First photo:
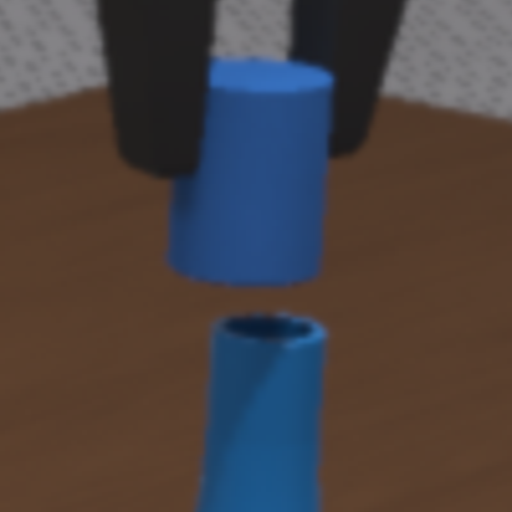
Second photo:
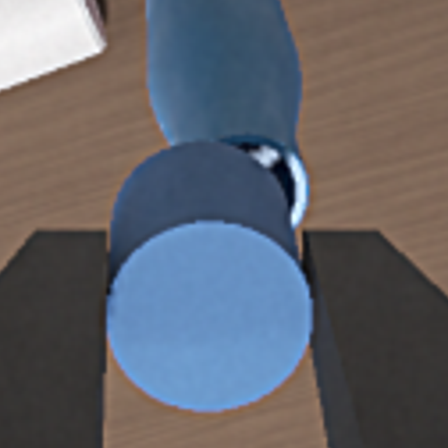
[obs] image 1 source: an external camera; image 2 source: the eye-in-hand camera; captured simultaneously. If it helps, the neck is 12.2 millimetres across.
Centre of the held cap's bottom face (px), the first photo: (243, 268)
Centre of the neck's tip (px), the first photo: (268, 327)
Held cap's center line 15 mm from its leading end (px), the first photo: (251, 129)
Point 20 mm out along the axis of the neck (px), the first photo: (279, 145)
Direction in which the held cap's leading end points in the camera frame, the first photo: [-0.05, 0.96, 0.27]
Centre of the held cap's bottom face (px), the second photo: (200, 225)
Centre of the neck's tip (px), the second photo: (244, 193)
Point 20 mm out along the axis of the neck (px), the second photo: (257, 273)
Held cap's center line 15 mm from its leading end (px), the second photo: (206, 289)
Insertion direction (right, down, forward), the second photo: [0.00, -0.40, 0.92]
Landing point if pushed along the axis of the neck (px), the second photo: (197, 199)
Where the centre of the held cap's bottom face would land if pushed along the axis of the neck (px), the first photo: (239, 333)
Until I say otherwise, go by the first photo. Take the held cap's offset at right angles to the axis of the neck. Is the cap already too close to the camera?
Yes
